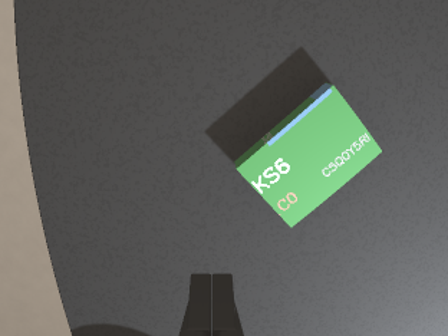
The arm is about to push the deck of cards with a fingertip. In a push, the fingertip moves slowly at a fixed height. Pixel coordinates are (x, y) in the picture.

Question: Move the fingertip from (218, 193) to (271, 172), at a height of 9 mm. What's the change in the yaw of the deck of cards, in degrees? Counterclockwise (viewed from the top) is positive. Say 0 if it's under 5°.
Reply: 0
